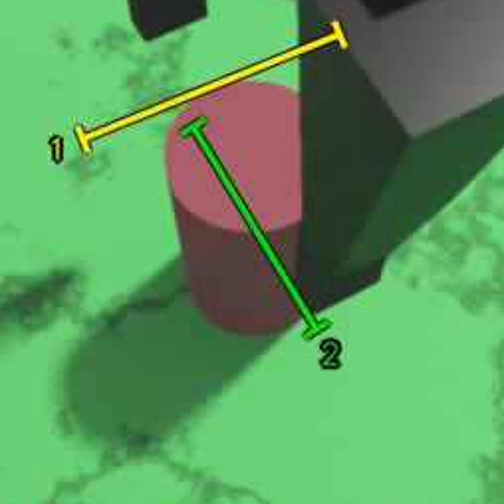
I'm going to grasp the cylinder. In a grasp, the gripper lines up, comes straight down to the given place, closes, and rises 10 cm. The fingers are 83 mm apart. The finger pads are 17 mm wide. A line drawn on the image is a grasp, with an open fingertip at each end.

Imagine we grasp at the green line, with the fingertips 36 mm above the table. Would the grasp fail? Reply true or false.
false
